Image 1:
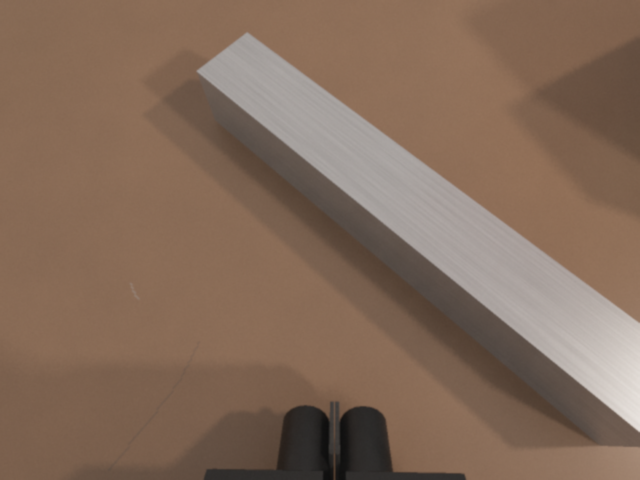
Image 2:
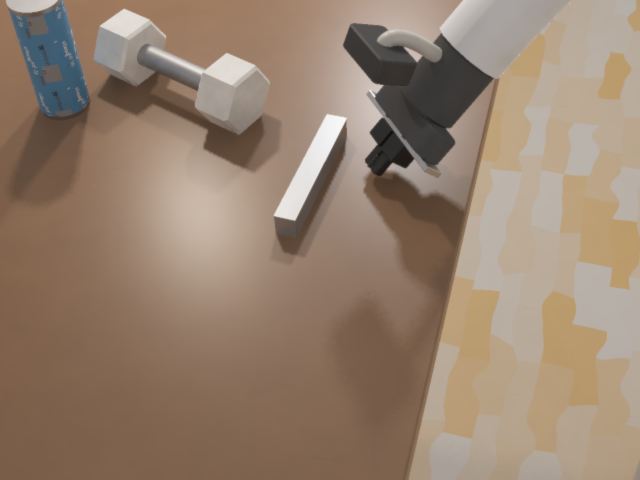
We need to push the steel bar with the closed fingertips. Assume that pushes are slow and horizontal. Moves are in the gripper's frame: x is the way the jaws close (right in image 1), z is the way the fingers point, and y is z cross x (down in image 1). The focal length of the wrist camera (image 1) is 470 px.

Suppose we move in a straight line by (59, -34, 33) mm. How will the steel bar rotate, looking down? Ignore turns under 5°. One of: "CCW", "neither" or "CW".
CCW

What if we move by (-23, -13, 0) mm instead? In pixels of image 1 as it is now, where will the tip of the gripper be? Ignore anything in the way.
(230, 380)
